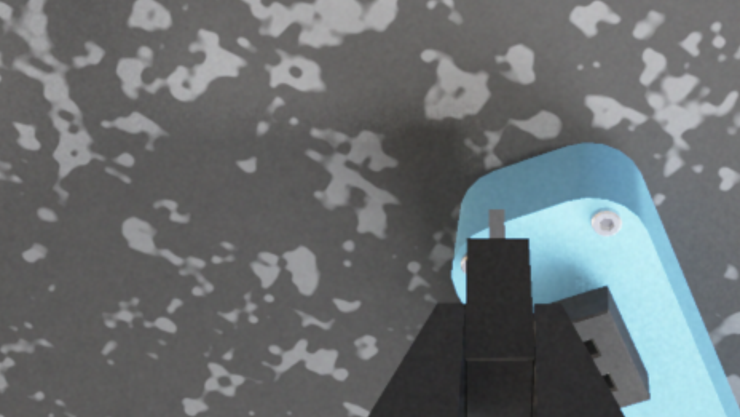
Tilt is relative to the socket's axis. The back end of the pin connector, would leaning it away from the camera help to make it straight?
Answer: No
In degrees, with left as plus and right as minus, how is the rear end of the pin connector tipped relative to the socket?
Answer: -3°
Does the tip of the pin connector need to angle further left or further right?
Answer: Further right
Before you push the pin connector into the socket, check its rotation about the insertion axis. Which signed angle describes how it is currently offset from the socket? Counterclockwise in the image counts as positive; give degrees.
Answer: -24°
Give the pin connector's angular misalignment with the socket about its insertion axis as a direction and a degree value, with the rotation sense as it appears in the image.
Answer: clockwise 24 deg
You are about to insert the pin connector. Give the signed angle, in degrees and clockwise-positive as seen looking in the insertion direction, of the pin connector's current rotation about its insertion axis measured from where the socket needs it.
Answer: +24°
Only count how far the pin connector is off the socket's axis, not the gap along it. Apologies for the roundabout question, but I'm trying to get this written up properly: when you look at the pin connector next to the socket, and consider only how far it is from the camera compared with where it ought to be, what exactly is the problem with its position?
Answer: It's too close to the camera
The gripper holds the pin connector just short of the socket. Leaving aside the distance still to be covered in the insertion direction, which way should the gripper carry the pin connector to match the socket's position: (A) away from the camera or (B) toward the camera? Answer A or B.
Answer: A
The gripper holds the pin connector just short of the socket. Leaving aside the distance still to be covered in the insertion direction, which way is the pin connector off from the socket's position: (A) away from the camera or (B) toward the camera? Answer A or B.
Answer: B
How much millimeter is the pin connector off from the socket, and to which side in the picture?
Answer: 16.2 mm to the left
